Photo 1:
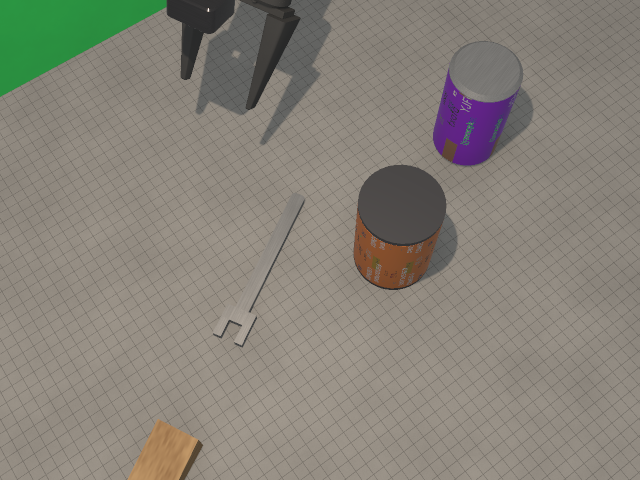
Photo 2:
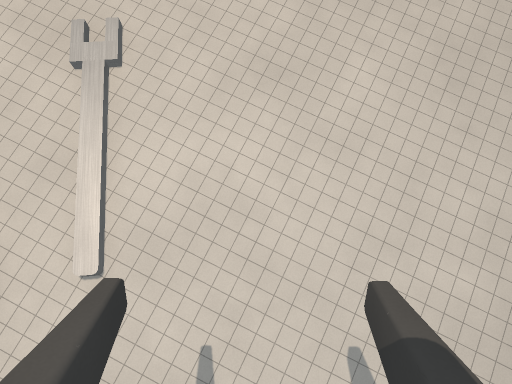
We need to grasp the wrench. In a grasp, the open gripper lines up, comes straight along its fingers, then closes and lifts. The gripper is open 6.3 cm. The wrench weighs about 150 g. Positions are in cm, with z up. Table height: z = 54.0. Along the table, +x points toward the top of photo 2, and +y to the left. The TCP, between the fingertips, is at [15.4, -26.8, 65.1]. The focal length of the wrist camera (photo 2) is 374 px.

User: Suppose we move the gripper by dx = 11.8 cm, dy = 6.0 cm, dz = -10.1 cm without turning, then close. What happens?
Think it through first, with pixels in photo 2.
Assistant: Open fingertips: [96, 90] and [201, 92]
Their height above the table: 0.9 cm
Way in: a finger hits the wrench at [95, 97].
Answer: A finger hits the wrench on the way in.

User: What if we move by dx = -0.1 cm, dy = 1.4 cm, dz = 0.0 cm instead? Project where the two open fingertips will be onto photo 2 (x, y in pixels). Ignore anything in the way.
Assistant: [71, 296] and [313, 298]

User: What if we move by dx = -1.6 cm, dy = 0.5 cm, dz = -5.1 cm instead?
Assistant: [149, 336] and [314, 337]

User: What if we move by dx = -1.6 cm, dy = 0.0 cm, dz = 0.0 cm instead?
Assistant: [118, 360] and [370, 362]

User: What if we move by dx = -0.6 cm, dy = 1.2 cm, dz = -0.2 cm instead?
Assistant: [80, 316] and [322, 318]

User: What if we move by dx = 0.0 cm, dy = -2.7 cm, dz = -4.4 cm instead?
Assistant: [235, 293] and [402, 294]

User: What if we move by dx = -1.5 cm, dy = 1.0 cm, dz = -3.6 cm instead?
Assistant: [124, 340] and [308, 341]

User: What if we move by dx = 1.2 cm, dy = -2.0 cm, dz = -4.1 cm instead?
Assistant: [215, 260] and [382, 262]
